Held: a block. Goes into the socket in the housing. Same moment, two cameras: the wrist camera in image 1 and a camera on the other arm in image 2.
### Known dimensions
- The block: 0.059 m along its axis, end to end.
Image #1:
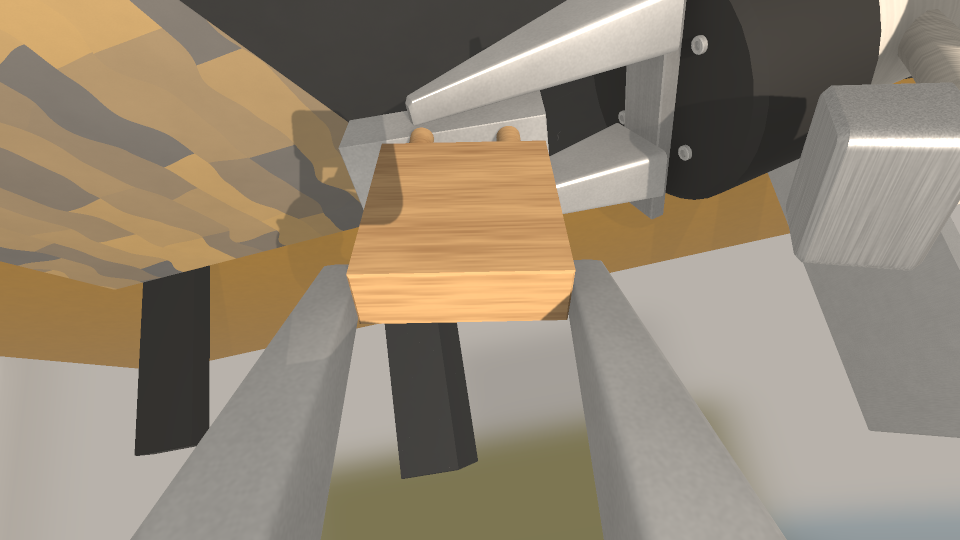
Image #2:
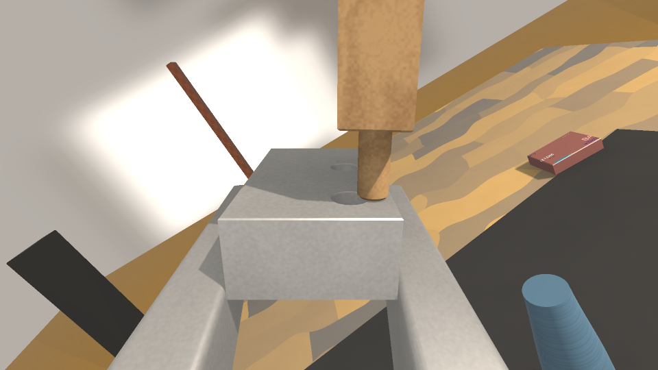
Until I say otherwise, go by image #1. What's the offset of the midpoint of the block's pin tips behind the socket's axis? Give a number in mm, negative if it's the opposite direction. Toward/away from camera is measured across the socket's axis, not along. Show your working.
Image #1: tip at (465, 136), socket at (469, 157)
Image #2: tip at (373, 179), socket at (346, 180)
Let g be the gap along the axis, d the offset away from image #1's camera, and s the offset to the right in image #1
s ≈ -1.3 mm
In image #1 it looks -5.2 mm out along the axis: 0.5 g + 0.87 d + 0.01 s = -5.2
In image #2 it looks 0.3 mm out along the axis: 0.95 g + 0.04 d - 0.31 s = 0.3
Solving: g = 0.1 mm, d = -6.0 mm
So: -6.0
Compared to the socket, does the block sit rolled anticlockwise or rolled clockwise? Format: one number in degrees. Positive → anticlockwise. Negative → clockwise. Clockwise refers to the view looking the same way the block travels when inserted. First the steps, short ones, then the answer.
Across its tip, its midline runs from (411, 137) to (519, 135)
Matched to the socket, that would run from (412, 145) to (519, 127)
So it's rolled about 9° clockwise
So: -9
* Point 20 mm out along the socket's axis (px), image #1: (469, 199)
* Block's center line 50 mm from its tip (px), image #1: (462, 265)
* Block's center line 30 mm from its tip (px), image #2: (380, 36)
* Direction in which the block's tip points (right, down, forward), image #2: [0.00, 0.95, 0.32]
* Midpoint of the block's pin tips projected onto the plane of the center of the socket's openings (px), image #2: (373, 180)
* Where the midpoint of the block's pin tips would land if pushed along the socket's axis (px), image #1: (465, 136)
